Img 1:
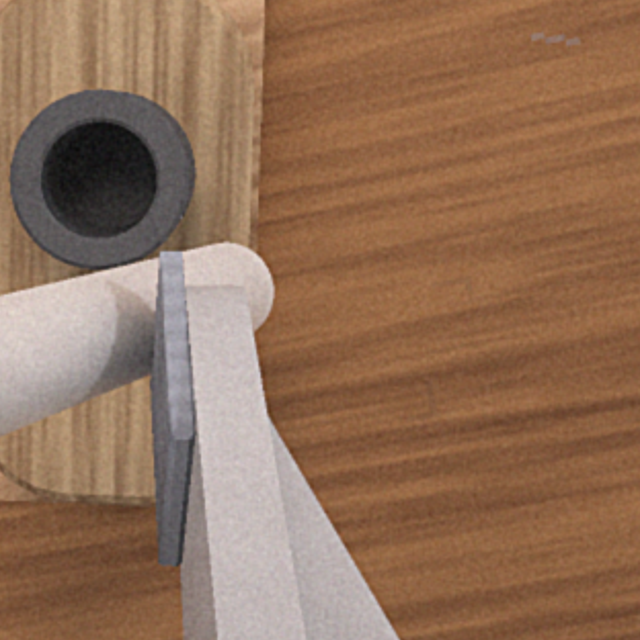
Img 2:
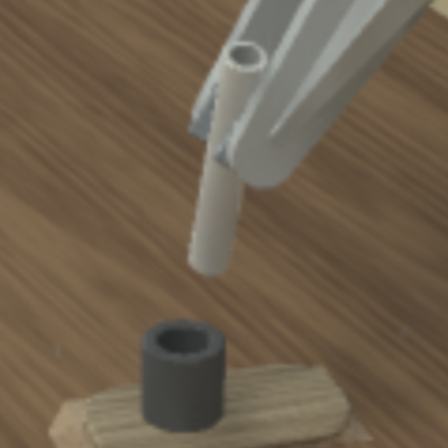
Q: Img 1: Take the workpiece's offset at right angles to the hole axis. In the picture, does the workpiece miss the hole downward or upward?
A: It misses downward in the picture.
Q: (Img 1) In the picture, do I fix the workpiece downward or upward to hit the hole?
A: Fix it upward in the picture.
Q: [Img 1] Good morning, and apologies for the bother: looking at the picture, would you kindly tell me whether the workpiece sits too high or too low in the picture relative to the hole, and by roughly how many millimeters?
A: Too low, by 8.1 mm
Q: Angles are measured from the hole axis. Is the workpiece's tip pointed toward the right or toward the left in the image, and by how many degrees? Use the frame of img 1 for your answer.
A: Toward the right, 18°
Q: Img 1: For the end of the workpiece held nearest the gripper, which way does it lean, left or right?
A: left
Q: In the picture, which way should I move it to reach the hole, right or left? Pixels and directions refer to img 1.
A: left
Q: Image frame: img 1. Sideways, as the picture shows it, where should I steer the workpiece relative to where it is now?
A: Further left
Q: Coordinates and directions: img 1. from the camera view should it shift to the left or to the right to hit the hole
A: to the left
